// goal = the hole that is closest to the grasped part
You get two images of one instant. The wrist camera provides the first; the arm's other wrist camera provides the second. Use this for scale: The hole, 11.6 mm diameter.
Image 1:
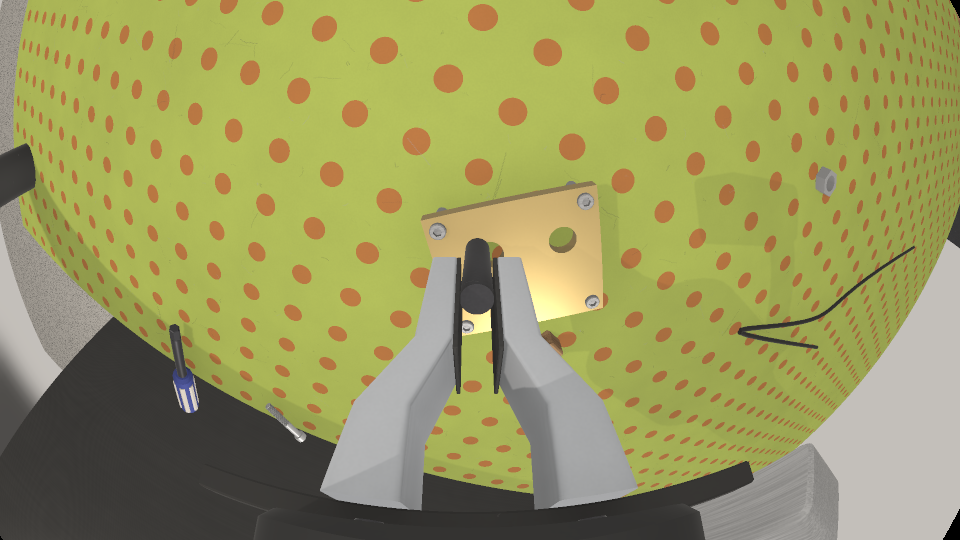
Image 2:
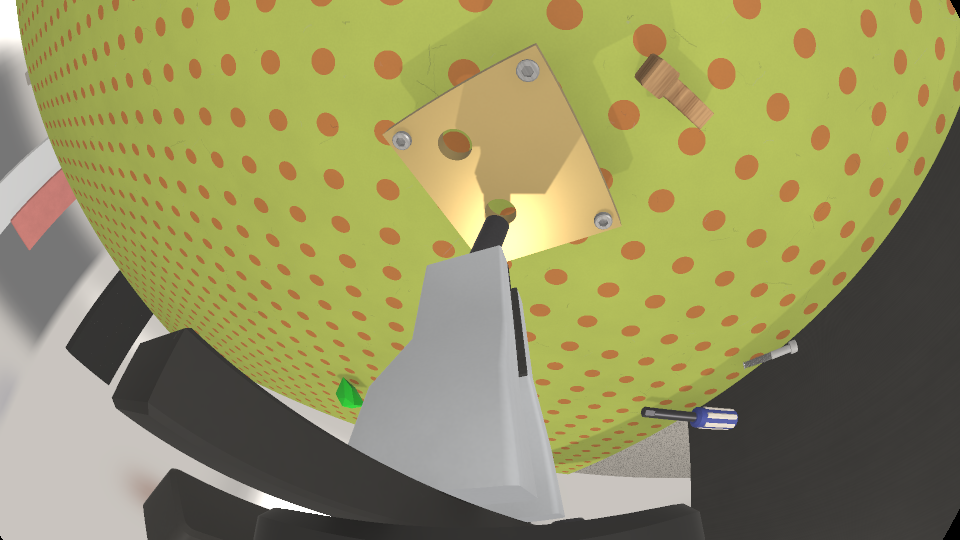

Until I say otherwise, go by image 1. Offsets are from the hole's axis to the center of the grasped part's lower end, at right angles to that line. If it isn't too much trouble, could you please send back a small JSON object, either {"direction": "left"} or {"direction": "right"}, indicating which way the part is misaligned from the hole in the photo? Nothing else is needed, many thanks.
{"direction": "left"}
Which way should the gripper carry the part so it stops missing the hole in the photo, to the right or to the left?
It should carry it to the right.
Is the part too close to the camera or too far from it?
Too close
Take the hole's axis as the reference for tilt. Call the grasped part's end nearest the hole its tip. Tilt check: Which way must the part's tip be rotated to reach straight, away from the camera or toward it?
The tip must be rotated 8.0° toward the camera.
